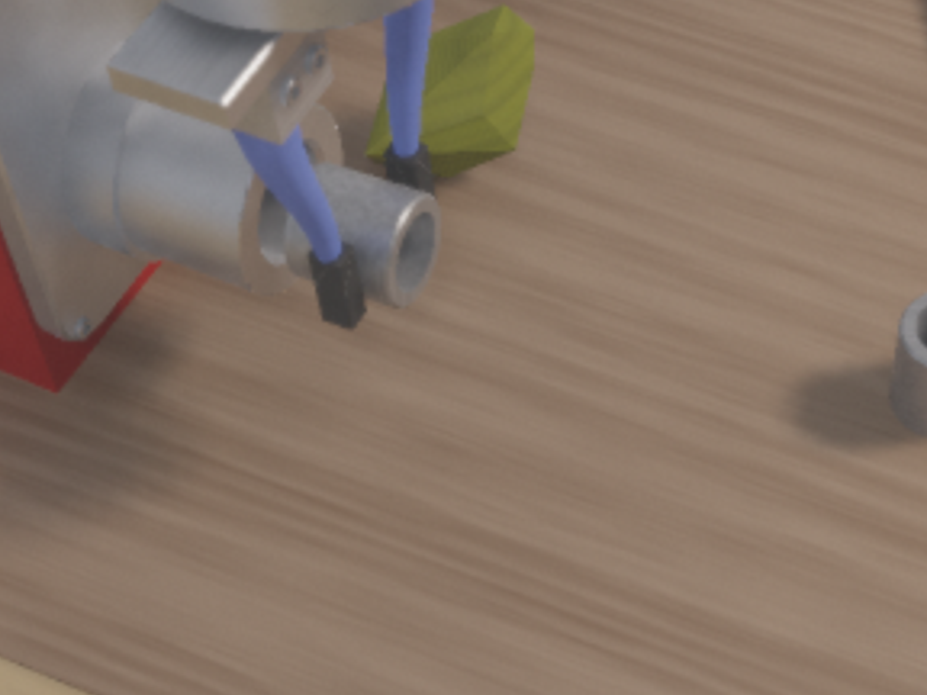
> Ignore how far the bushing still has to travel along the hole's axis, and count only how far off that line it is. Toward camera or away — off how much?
14.1 mm toward the camera.
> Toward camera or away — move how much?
14.1 mm away from the camera.
